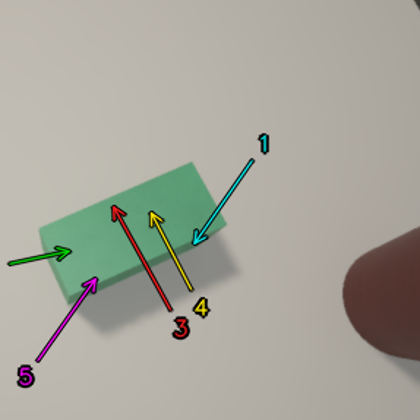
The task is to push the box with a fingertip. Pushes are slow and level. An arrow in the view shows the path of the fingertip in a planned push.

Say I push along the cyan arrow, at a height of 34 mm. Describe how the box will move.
It slides, and turns clockwise by about 20° (seen from above).
